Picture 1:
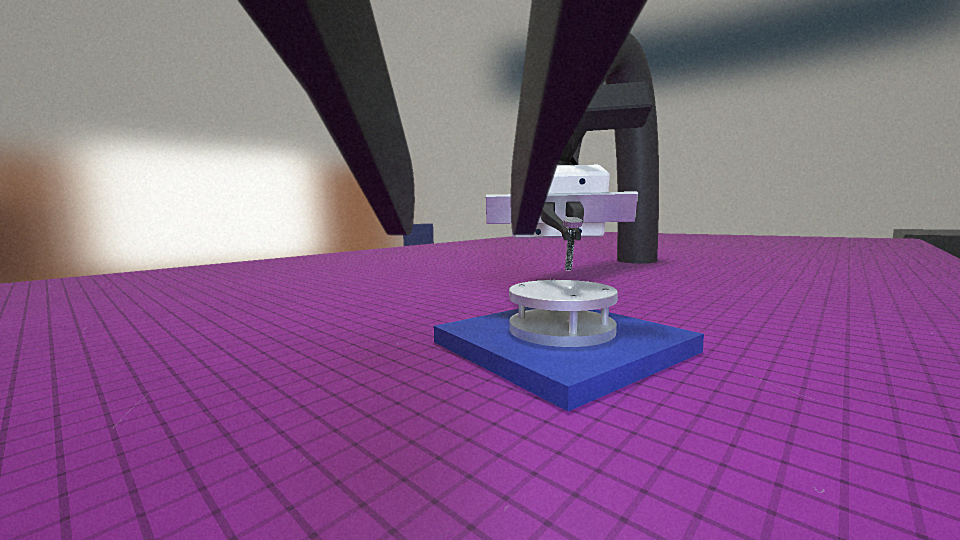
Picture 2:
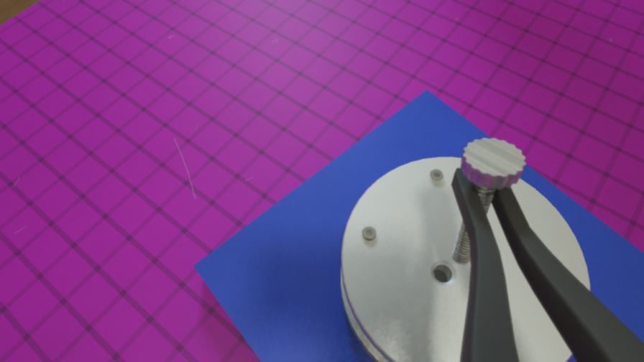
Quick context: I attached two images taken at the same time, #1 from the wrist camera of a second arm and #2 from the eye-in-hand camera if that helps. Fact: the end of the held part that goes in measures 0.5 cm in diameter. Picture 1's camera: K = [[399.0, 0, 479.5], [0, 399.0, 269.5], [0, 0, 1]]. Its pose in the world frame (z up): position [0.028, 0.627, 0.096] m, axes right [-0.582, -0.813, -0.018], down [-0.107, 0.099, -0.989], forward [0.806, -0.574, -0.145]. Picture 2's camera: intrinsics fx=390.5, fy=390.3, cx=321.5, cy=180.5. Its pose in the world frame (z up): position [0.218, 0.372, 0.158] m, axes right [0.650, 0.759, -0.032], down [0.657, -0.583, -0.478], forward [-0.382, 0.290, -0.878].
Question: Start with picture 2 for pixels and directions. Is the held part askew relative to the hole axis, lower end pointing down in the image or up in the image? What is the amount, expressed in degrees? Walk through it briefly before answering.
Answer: Lower end at x=461, y=257
30 mm back along its center line: x=487, y=176
If it were straight, that would be at x=503, y=211
The difference has a component of 38.6 px up in the image
At about 4.43 px/mm, that's 38.6 / 4.43 = 8.7 mm
Its tail end leans asin(8.7 / 30) = 17° that way, so its lower end points down in the image
So: Down, 17°

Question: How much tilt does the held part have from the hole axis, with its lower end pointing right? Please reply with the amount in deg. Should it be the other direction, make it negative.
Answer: +2

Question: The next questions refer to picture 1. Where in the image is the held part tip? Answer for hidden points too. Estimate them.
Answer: x=568, y=269

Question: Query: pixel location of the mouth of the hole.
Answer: x=570, y=287

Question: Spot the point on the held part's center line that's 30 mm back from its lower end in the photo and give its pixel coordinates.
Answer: x=572, y=228

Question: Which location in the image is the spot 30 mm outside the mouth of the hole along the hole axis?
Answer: x=570, y=244

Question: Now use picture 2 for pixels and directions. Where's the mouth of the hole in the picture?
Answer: x=443, y=272

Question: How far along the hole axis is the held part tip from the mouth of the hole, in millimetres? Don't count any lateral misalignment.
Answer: 13.0 mm

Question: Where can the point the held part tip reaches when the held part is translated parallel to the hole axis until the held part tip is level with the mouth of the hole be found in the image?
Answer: x=448, y=270

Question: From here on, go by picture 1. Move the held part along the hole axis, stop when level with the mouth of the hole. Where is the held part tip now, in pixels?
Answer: x=568, y=287
